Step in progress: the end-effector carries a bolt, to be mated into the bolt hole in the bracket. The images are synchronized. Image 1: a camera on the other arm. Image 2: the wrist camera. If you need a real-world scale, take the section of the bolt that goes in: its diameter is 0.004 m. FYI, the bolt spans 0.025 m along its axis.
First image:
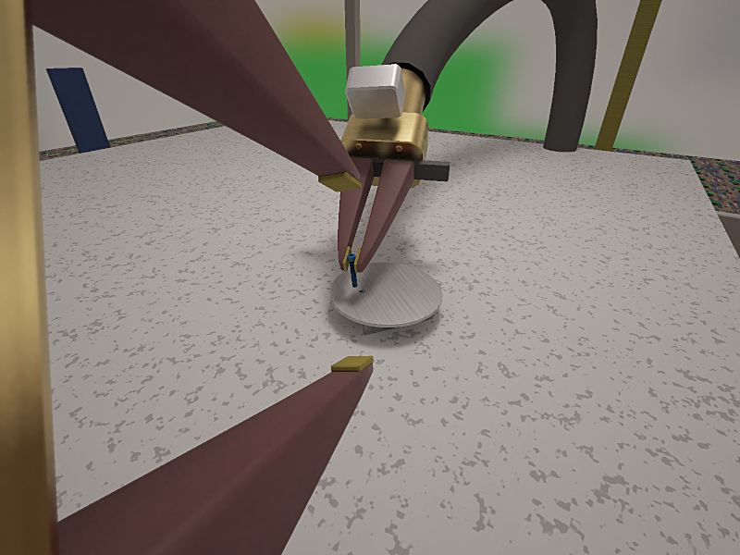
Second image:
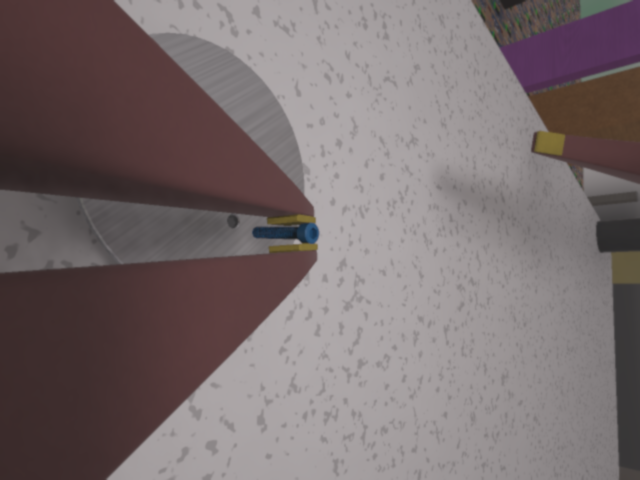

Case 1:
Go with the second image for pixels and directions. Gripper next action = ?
Swing the bolt's rear end 5.1° toward the top of the picture, pivoting on its leading end. Move the bolt 4.7 mm toward the top of the picture and 3.7 mm nearer to the camera. Then slide it straight in.
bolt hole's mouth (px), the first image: (362, 291)
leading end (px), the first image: (354, 286)
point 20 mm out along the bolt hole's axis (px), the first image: (361, 267)
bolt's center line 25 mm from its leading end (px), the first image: (351, 255)
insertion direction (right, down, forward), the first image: [0.00, 0.85, 0.52]
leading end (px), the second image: (256, 232)
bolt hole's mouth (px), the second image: (233, 221)
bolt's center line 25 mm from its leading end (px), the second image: (312, 233)
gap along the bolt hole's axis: 6.3 mm
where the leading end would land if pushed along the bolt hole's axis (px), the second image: (244, 234)
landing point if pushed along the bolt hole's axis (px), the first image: (355, 293)
